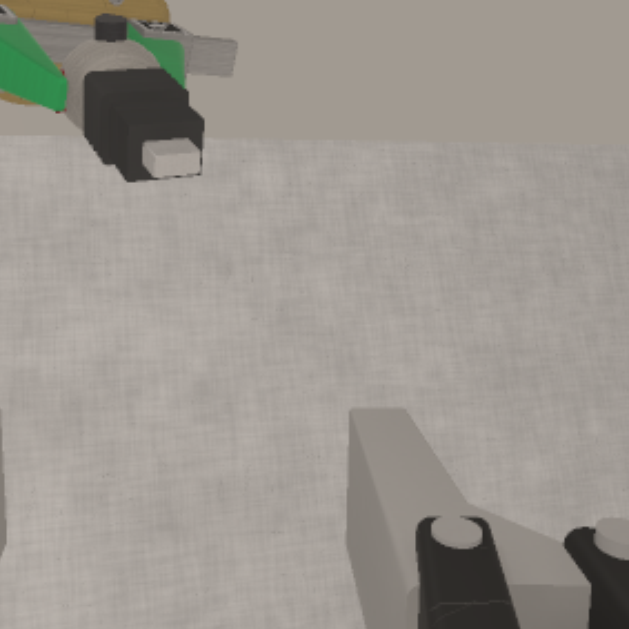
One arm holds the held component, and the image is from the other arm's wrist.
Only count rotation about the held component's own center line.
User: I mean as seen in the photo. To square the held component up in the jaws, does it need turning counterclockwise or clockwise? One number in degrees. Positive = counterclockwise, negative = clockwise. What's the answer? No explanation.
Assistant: -8
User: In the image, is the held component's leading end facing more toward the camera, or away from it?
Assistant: toward
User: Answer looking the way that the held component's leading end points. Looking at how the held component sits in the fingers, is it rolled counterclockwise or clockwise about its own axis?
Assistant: clockwise
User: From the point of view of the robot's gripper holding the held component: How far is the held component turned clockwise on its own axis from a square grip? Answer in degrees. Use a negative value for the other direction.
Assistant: +8
